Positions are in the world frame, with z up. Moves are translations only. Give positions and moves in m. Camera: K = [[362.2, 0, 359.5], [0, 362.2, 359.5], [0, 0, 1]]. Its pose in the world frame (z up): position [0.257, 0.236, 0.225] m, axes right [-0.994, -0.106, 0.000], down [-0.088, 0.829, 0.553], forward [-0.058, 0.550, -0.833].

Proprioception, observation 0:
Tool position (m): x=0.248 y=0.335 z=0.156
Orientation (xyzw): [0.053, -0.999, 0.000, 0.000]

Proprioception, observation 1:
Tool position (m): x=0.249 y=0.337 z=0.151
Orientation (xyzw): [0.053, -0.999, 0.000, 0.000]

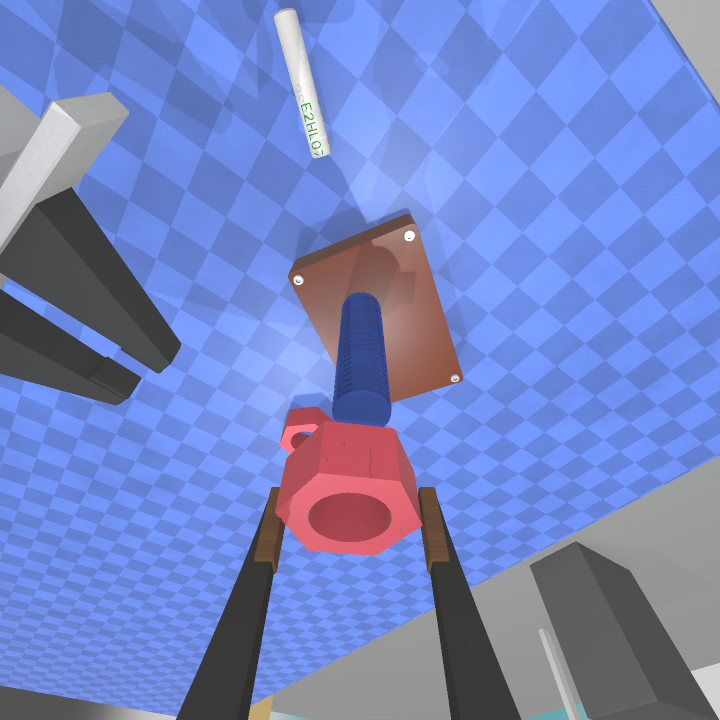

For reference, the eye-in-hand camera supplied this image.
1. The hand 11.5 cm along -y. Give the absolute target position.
x=0.249 y=0.222 z=0.151

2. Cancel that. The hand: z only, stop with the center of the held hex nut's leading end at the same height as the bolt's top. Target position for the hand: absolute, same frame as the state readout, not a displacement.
x=0.249 y=0.337 z=0.128
